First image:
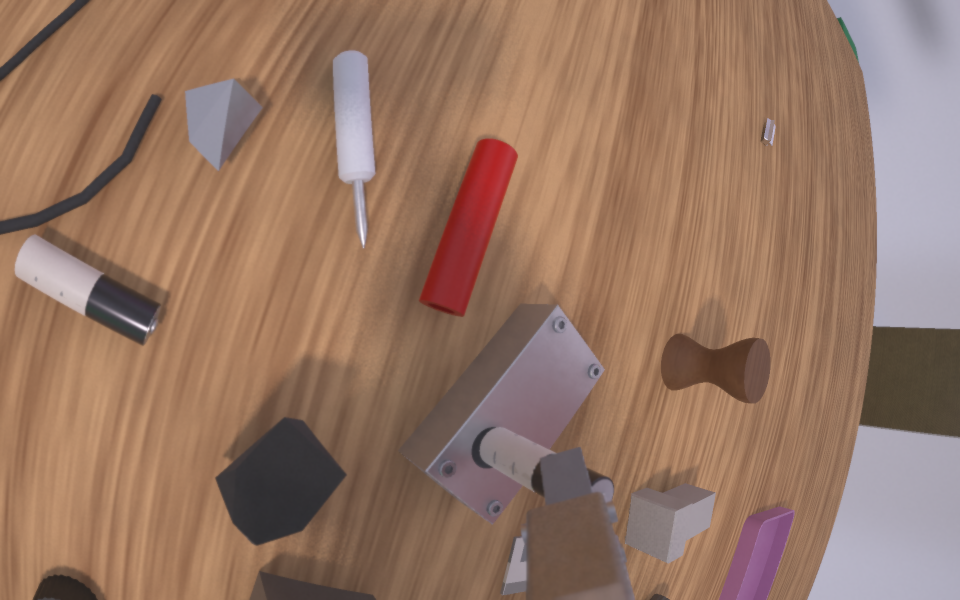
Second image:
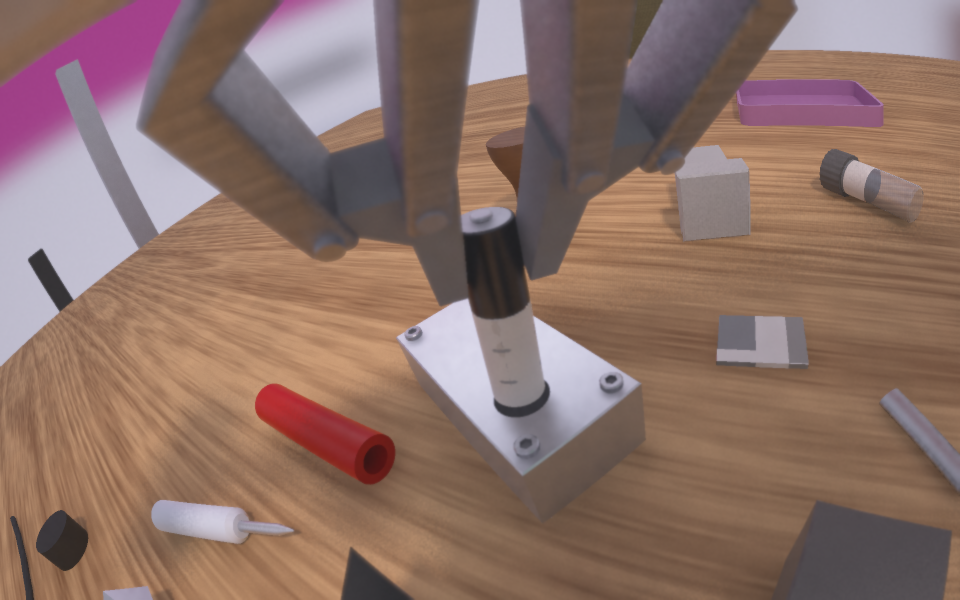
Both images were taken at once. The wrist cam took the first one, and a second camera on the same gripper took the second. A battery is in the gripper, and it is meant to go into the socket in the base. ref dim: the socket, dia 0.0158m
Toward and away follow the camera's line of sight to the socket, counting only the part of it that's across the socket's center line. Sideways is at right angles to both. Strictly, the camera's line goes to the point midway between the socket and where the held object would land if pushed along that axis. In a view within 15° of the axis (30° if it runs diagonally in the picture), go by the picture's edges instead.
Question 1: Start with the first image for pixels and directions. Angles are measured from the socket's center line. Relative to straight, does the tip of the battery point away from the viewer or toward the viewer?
toward
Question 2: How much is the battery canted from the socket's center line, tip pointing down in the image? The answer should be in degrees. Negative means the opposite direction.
-3
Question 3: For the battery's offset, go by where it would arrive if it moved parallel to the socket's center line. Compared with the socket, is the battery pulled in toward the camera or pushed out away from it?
Pushed out
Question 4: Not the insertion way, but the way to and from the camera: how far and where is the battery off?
1 mm too far from the camera
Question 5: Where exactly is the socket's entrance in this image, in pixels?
(490,448)
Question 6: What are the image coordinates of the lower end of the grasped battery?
(495,445)
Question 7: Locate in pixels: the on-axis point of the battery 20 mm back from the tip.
(531,465)
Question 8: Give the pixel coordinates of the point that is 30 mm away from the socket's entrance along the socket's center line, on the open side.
(543,472)
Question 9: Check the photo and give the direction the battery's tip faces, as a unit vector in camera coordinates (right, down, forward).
[-0.56, -0.09, 0.83]
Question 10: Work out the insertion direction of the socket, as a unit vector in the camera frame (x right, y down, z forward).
[-0.53, -0.01, 0.85]
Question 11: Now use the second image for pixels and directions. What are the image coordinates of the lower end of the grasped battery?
(518,388)
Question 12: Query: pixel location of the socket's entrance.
(521,395)
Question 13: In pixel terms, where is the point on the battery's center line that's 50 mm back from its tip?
(481,219)
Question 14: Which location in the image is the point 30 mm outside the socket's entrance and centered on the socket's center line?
(491,307)
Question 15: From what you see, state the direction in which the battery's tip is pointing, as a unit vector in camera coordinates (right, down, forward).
[0.20, 0.83, 0.52]
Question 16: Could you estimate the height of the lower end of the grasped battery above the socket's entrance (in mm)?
1 mm
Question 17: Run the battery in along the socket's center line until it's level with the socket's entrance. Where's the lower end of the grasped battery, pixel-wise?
(519,390)
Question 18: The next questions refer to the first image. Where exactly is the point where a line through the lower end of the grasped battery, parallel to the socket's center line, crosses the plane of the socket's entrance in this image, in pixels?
(494,445)
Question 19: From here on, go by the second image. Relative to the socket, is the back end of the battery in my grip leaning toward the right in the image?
Yes
